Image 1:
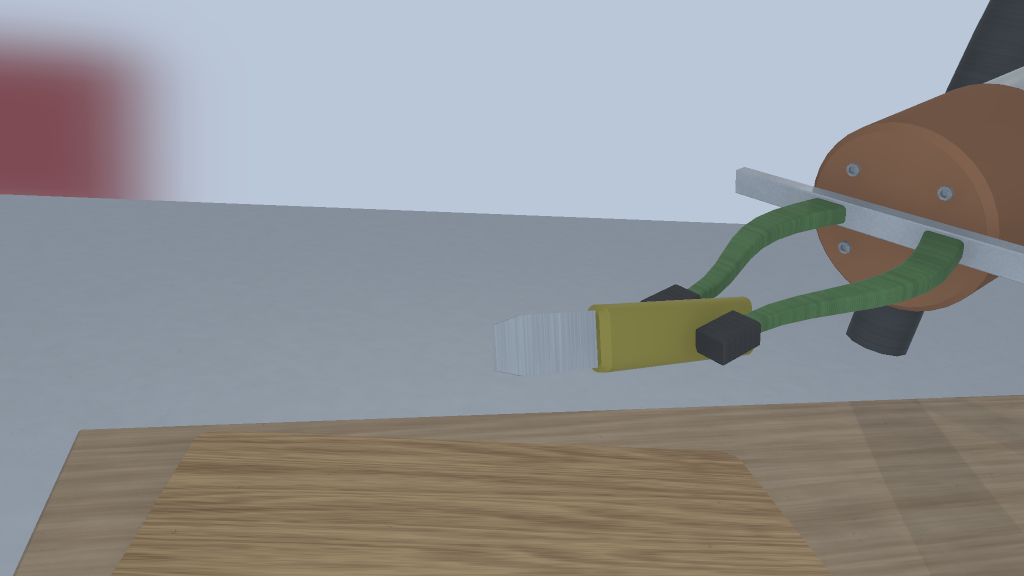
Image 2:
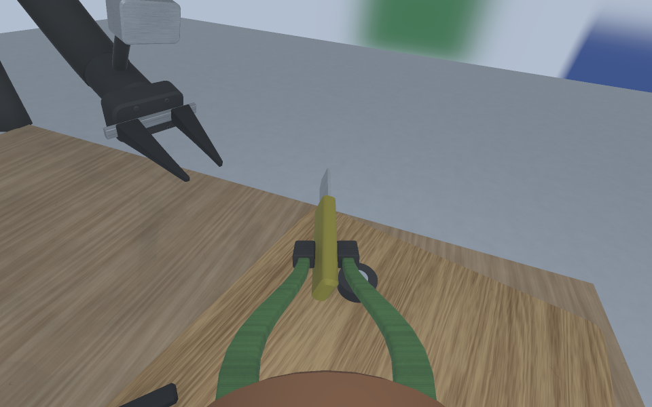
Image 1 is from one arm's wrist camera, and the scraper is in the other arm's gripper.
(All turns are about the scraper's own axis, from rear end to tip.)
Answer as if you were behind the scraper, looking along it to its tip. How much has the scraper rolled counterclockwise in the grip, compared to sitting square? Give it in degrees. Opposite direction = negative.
-22.1
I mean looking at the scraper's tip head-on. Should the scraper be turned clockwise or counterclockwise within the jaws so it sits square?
clockwise
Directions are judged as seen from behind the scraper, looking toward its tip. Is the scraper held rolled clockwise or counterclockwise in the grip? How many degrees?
22.1° clockwise
